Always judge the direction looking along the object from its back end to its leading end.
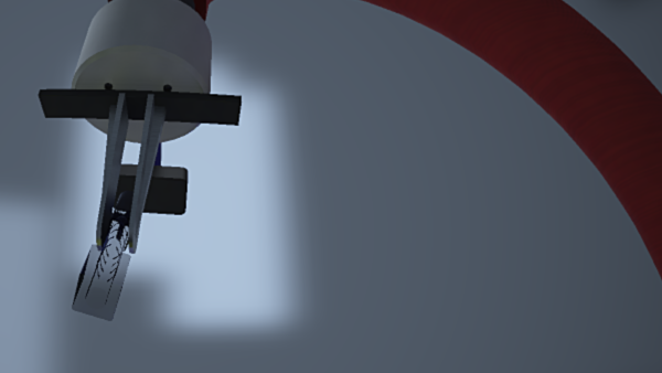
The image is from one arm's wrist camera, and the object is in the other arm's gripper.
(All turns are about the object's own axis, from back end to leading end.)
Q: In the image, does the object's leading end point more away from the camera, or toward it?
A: toward

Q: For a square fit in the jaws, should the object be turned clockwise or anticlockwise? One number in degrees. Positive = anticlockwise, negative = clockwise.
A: -15
